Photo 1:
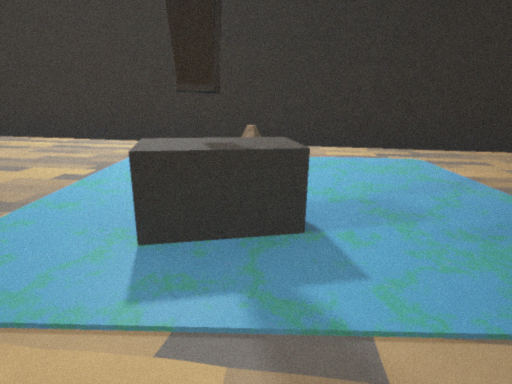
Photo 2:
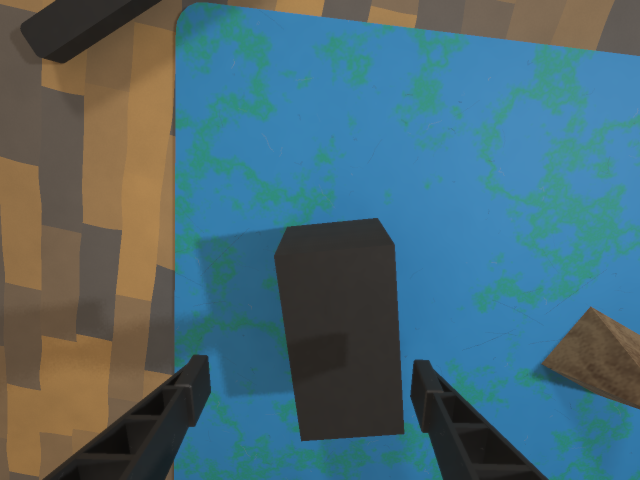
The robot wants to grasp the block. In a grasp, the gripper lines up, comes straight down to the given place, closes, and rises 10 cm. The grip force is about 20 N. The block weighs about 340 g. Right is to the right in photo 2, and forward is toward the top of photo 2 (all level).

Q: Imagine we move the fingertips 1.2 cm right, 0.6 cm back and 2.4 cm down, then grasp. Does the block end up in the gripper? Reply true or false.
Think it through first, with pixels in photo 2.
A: Open fingertips: (250, 353) and (423, 357)
Their height above the table: 6.8 cm
Way in: clear.
Between the pads: nothing. They close 0.8 cm short of it.
Answer: false

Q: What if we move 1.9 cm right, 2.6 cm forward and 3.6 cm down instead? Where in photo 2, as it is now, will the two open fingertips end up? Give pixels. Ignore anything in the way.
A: (265, 283) and (436, 286)

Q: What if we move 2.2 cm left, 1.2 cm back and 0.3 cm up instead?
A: (159, 402) and (359, 407)

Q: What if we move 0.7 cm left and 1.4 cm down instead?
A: (204, 353) and (389, 357)

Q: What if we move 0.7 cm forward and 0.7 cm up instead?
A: (203, 369) and (416, 374)

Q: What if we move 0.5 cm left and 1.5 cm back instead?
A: (202, 403) and (398, 408)

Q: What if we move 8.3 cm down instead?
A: (250, 292) and (382, 295)

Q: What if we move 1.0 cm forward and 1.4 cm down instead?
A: (217, 336) and (406, 340)

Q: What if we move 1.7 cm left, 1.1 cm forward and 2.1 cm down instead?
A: (186, 326) and (367, 329)
